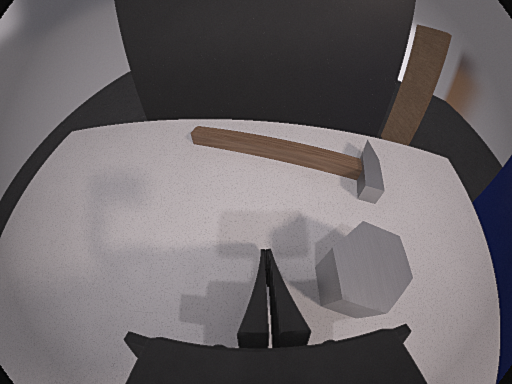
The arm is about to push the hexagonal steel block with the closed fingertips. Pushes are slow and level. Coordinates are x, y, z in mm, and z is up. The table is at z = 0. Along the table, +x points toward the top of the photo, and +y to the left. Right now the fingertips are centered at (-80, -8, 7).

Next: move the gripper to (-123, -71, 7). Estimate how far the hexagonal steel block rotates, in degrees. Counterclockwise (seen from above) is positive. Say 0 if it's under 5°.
38
